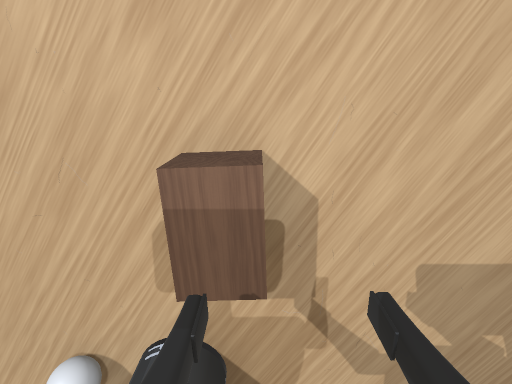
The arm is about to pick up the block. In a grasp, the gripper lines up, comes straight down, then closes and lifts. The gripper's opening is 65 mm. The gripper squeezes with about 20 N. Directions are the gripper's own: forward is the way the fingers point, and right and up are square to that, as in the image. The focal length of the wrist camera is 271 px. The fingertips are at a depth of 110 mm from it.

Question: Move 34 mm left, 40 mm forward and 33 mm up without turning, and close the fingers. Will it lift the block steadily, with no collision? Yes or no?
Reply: Yes

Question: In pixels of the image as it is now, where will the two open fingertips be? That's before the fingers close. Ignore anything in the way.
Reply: (149, 198) and (276, 195)

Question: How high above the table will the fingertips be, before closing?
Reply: 23 mm
